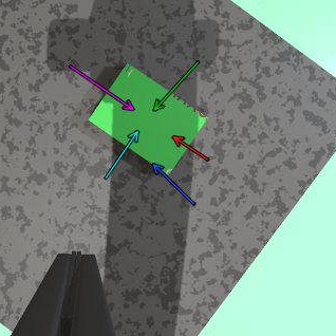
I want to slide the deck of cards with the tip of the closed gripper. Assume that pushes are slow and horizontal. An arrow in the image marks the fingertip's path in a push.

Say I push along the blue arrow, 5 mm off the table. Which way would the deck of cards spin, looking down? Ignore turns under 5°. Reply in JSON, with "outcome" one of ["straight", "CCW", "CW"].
{"outcome": "CW"}
